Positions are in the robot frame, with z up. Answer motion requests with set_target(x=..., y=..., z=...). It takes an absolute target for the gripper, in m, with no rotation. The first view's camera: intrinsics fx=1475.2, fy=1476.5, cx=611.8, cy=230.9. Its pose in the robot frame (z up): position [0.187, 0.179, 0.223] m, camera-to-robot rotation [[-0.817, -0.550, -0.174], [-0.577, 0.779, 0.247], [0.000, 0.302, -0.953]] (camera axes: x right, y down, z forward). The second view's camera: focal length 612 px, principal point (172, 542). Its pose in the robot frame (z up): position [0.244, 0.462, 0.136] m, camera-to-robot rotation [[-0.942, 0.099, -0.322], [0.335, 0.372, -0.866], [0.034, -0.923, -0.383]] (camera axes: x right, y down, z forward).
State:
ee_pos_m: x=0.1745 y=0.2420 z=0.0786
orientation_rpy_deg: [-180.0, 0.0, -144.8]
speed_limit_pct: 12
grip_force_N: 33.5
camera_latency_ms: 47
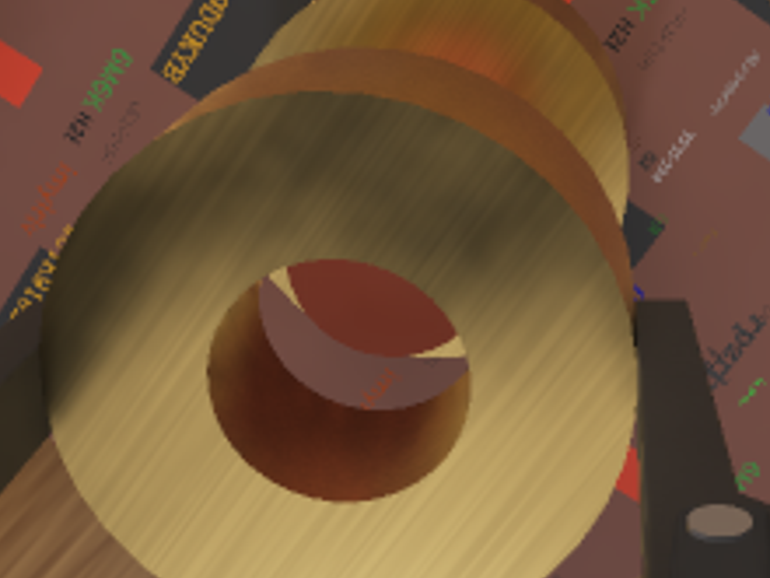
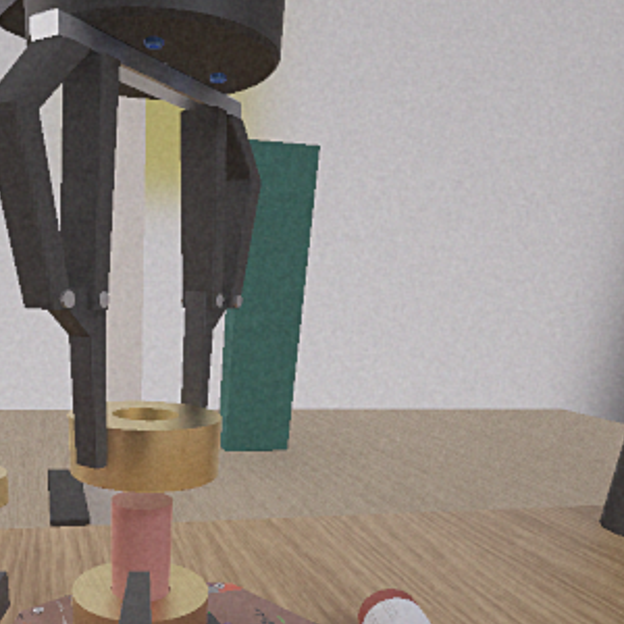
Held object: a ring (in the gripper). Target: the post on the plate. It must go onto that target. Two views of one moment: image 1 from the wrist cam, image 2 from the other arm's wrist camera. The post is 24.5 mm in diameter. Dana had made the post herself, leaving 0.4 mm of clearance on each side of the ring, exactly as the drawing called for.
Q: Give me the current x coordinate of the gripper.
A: 0.1745 m

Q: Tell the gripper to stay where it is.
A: set_target(x=0.1745, y=0.2420, z=0.0786)
